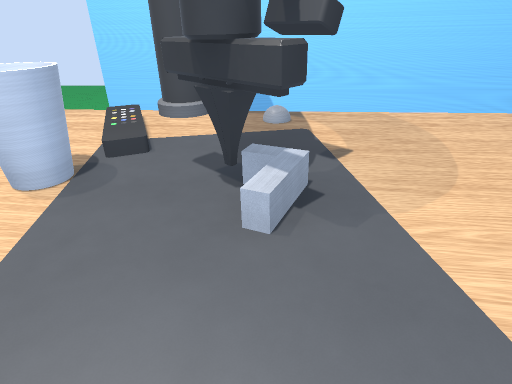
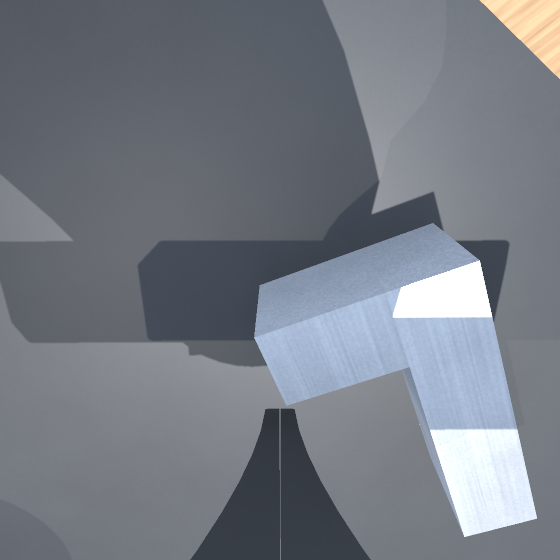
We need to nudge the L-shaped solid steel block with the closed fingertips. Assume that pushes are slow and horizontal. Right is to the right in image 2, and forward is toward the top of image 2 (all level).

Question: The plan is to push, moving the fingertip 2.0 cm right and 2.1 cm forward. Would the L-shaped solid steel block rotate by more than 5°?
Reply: Yes
